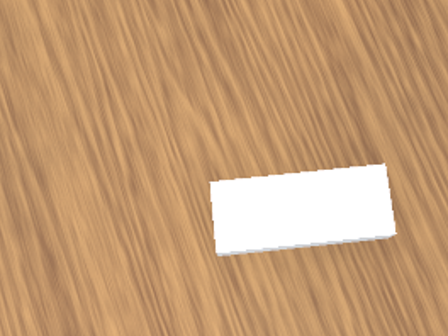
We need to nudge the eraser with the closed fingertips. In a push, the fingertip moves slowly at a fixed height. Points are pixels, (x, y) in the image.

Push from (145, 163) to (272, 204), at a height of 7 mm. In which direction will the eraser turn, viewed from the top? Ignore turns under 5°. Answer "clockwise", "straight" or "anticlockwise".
straight
